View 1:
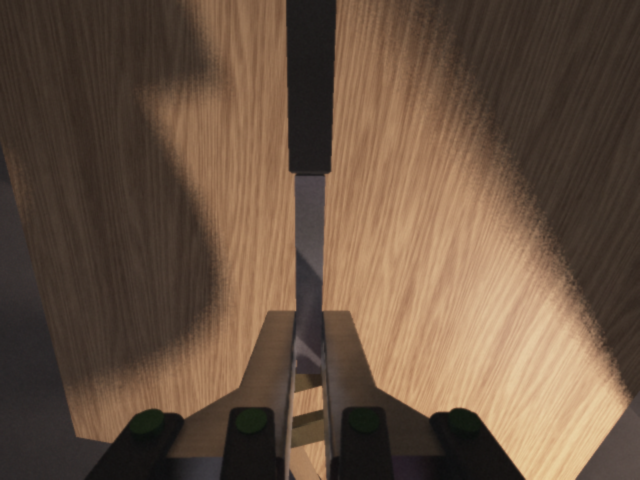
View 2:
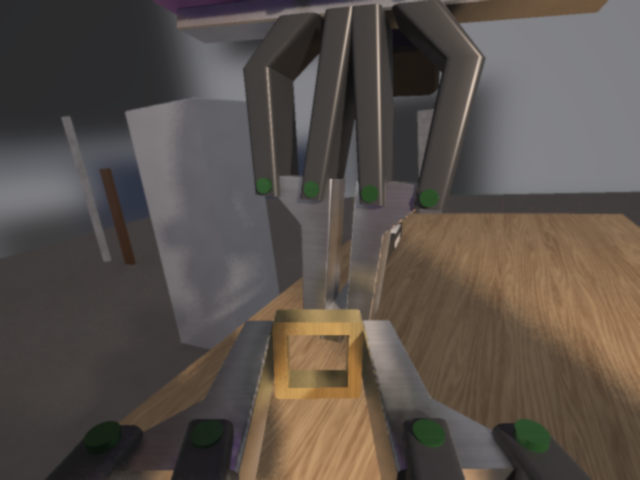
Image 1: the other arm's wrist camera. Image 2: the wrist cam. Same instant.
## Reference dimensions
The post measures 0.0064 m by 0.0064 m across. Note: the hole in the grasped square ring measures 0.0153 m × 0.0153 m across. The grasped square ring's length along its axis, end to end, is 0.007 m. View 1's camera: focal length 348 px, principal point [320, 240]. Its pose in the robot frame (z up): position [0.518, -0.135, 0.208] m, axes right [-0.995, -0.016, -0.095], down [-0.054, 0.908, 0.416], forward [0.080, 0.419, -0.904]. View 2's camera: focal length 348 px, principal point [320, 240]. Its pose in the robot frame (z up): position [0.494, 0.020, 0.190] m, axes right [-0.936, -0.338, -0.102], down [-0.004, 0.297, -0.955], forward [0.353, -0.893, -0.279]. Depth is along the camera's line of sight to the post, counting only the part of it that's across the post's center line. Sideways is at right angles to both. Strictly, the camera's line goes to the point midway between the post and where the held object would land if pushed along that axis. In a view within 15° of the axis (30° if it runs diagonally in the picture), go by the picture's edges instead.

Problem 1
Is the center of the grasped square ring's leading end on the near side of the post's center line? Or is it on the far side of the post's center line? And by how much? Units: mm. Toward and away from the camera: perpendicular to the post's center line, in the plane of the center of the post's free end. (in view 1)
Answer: near side, 0.5 mm
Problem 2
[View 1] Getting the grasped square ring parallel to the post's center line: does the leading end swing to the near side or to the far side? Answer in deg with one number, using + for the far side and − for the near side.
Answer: -1
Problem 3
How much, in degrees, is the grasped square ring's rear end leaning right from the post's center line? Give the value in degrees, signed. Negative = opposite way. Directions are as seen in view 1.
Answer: +20
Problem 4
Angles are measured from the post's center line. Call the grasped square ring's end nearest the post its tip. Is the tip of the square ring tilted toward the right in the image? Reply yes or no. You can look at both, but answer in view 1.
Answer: no
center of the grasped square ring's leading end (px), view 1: [306, 390]
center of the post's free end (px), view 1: [308, 366]
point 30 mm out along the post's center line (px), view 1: [308, 442]
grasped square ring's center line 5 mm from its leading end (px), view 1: [312, 403]
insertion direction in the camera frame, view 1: [0.02, -0.92, -0.39]
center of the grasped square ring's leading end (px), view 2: [317, 345]
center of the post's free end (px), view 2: [329, 332]
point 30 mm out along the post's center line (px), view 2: [285, 403]
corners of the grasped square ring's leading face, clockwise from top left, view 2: [275, 308], [360, 308], [357, 380], [278, 380]
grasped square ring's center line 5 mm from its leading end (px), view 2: [318, 357]
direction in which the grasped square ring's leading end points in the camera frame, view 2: [-0.01, -0.28, 0.96]
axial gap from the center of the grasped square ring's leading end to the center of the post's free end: 8.3 mm
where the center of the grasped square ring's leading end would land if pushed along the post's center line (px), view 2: [327, 330]
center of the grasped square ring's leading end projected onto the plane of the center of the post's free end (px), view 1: [306, 368]
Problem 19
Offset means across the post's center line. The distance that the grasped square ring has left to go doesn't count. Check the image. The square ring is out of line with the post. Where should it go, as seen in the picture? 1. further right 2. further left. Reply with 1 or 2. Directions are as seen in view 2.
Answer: 1
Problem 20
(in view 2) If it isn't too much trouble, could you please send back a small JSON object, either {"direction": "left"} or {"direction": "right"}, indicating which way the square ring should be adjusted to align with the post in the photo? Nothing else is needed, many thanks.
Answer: {"direction": "right"}
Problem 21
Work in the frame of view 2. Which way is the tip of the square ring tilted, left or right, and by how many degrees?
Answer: Left, 18 degrees
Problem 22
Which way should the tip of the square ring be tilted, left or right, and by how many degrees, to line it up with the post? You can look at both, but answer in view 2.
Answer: Right, 18 degrees
